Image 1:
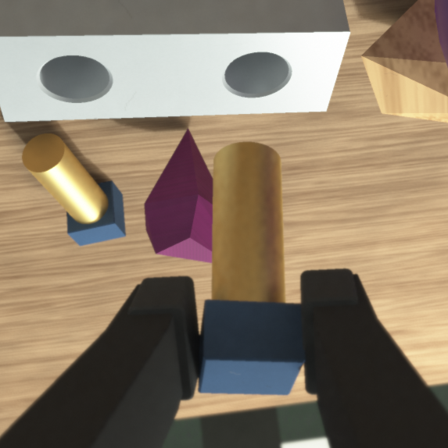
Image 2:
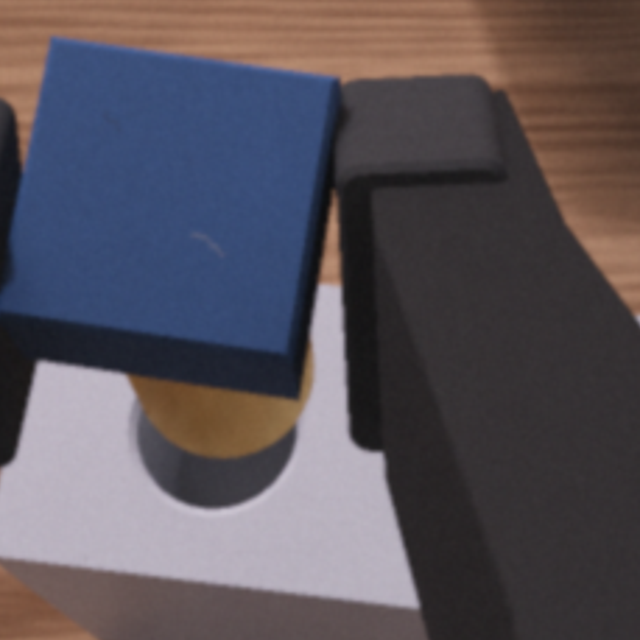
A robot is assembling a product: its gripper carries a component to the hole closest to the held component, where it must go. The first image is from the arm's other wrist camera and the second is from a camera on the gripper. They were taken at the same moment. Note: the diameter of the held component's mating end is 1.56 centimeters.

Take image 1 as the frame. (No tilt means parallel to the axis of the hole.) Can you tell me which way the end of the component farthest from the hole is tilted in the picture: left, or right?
Left

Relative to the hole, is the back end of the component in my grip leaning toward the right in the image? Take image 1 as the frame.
No

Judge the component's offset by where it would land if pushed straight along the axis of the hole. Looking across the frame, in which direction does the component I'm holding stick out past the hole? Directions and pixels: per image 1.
To the left.

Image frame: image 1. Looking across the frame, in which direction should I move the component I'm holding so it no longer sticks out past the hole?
To the right.

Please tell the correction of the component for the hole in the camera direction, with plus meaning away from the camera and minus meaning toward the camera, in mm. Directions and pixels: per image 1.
+2 mm

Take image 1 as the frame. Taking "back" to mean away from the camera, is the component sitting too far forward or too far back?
too far forward

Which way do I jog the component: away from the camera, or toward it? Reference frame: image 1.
away

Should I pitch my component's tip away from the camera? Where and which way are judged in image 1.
No.

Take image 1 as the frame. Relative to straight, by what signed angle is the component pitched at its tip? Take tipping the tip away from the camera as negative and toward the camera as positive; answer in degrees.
-4°
